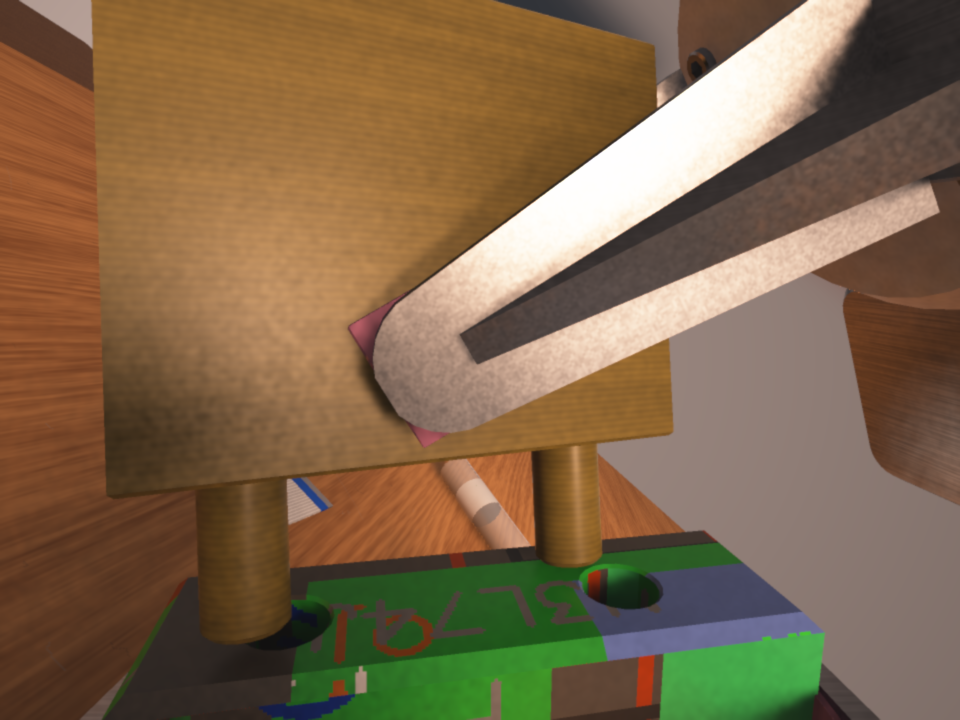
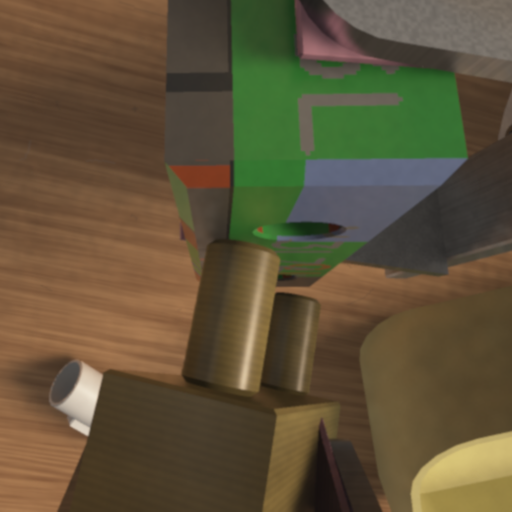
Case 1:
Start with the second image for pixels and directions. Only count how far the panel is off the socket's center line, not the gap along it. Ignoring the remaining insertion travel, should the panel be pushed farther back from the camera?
No.

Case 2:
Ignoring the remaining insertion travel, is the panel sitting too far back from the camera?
Yes.

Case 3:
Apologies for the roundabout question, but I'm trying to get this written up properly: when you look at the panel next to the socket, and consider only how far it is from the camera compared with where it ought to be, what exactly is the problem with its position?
It's too far from the camera

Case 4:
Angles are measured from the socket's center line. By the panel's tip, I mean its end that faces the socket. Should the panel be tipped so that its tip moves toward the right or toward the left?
Its tip should move toward the left.

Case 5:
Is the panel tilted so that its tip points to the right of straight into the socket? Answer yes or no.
yes

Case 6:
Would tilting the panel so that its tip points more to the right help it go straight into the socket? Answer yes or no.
no

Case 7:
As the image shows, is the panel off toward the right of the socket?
No

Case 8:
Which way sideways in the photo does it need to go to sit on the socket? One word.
right
